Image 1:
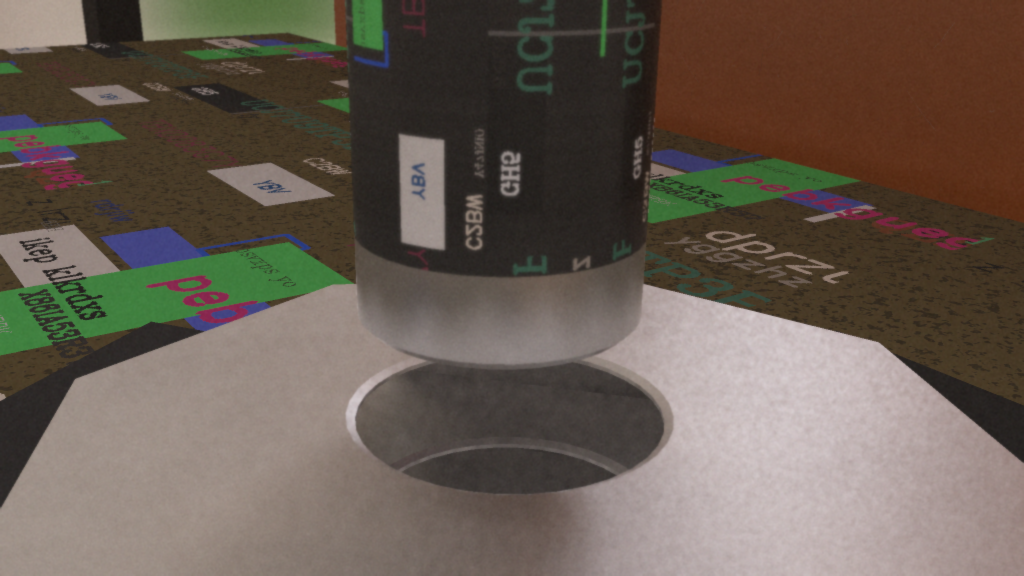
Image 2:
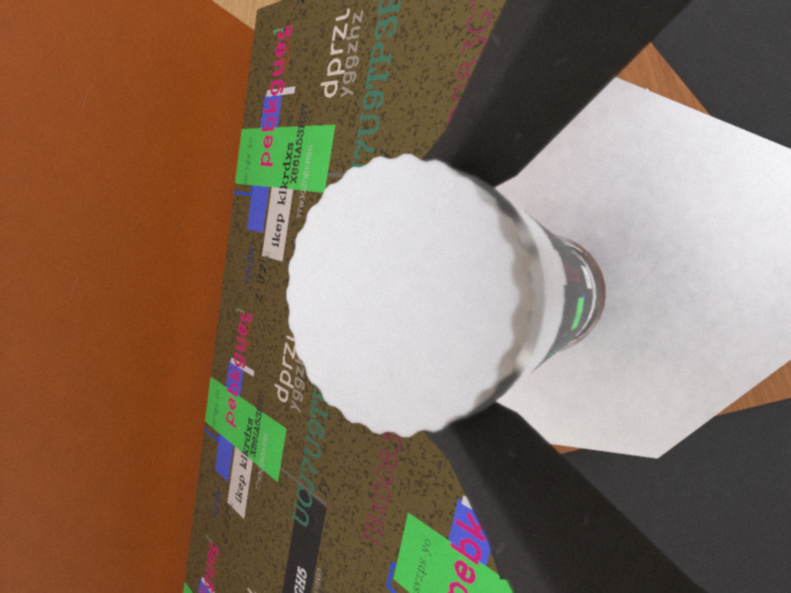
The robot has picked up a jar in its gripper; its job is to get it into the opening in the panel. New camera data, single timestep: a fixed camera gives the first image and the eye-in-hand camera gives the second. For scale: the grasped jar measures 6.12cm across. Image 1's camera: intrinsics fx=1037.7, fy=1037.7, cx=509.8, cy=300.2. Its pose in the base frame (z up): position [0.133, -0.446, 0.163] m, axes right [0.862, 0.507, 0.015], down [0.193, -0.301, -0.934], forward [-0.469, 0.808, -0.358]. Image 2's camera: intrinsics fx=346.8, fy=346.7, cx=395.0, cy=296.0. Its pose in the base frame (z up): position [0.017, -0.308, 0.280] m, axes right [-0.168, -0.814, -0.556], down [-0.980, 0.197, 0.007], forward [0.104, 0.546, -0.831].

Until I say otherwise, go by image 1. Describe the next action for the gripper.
It's lined up and straight, so slide it straight in.

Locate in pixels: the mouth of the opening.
(510, 408)

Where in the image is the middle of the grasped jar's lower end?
(499, 314)

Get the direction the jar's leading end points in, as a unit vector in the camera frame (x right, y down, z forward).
[-0.02, 0.93, 0.36]

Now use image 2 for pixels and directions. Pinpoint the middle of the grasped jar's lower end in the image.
(532, 294)

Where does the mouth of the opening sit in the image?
(535, 293)

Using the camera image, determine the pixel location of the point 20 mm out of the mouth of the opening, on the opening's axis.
(527, 293)

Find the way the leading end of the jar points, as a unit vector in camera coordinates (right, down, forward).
[0.56, -0.01, 0.83]

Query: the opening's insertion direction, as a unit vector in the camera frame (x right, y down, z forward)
[0.56, -0.01, 0.83]

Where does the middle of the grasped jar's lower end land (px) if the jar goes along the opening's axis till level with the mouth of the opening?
(541, 294)

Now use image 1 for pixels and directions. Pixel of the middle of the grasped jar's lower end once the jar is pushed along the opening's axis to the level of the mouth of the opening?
(498, 413)
